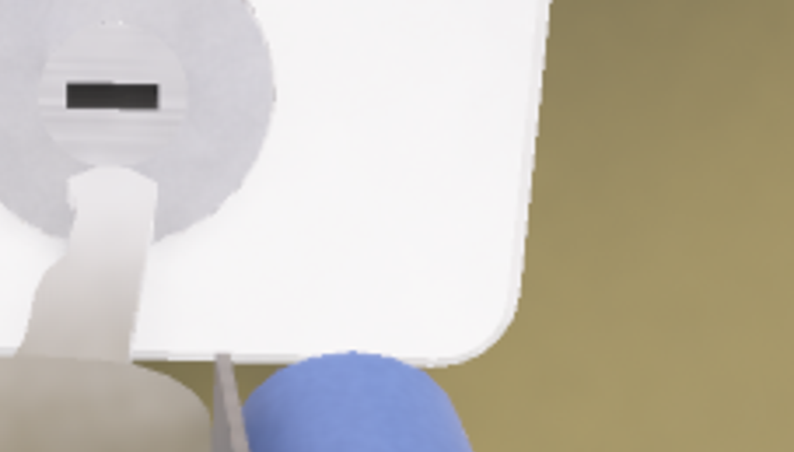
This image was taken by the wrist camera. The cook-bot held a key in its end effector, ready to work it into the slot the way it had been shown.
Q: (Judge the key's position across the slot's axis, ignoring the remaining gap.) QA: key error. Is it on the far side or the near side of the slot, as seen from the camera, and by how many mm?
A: Far side, 3 mm
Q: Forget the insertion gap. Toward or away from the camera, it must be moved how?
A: Toward the camera
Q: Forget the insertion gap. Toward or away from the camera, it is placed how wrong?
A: Too far away from the camera
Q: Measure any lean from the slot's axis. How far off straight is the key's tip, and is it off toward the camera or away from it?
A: 4°, toward the camera
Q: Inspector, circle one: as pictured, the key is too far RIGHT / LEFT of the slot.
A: Left
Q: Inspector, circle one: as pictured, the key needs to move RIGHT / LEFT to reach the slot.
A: Right
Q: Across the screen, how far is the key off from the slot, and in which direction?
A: 1 mm to the left
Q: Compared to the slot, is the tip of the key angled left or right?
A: Right.
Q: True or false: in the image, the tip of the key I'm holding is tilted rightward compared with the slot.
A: True
